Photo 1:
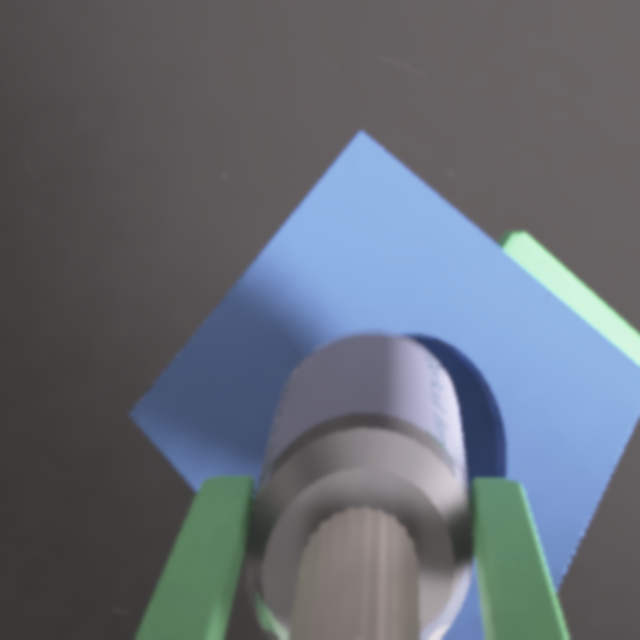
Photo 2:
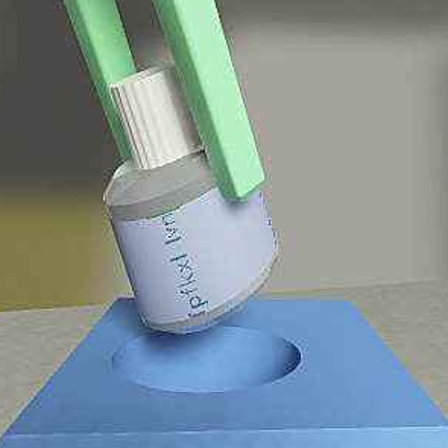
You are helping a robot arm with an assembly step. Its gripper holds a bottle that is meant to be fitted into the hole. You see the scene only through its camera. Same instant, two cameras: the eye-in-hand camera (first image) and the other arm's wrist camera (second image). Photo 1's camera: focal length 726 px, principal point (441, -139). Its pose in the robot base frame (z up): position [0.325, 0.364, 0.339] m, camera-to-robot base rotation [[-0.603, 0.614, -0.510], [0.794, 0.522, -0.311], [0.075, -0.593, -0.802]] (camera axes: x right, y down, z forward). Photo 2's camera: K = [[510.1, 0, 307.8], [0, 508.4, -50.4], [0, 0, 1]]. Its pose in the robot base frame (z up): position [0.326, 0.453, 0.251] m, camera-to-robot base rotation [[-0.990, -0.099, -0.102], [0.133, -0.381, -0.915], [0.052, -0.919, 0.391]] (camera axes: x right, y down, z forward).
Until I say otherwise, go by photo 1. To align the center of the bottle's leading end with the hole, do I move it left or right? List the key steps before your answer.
Leading end at (368, 414), hole at (407, 452)
Gap along the axis ≈ 6.1 mm
Pushed straight in, it lands at (368, 412)
Its miss has a component of 40.2 px left
Scale that way ≈ 8.3 px/mm
Offset = 40.2 / 8.3 = 4.8 mm
Answer: Right

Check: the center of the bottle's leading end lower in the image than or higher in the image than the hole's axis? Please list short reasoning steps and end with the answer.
Leading end at (368, 414), hole at (407, 452)
Gap along the axis ≈ 6.1 mm
Pushed straight in, it lands at (368, 412)
Its miss has a component of 40.4 px up in the image
Scale that way ≈ 10.53 px/mm
Offset = 40.4 / 10.53 = 3.8 mm
Answer: Higher

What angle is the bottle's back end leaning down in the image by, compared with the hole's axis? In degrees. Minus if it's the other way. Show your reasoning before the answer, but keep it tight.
Leading end at (368, 414)
20 mm back along its center line: (359, 562)
If it were straight, that would be at (365, 422)
The difference has a component of 144.2 px down in the image
At about 14.59 px/mm, that's 144.2 / 14.59 = 9.9 mm
Its back end leans asin(9.9 / 20) = 30° that way, so its leading end points up in the image
Answer: +30
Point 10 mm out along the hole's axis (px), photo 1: (410, 459)
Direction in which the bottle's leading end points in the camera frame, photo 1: [-0.06, 0.10, 0.99]
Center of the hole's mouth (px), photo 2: (208, 353)
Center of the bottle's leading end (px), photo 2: (216, 287)
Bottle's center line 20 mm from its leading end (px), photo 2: (173, 157)
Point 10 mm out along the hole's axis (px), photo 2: (216, 264)
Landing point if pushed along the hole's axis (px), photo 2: (211, 338)

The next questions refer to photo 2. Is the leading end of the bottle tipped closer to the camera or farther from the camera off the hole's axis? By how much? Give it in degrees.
19° farther

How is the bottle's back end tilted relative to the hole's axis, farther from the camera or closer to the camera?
Closer
